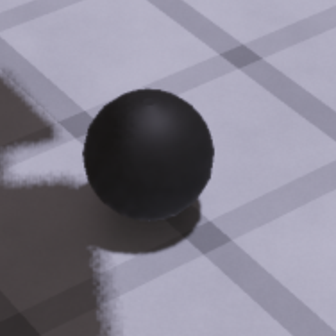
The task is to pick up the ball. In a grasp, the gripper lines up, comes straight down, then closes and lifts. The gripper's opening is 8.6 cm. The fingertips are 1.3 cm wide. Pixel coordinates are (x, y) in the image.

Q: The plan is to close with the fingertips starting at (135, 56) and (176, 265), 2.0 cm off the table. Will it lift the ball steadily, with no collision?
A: Yes
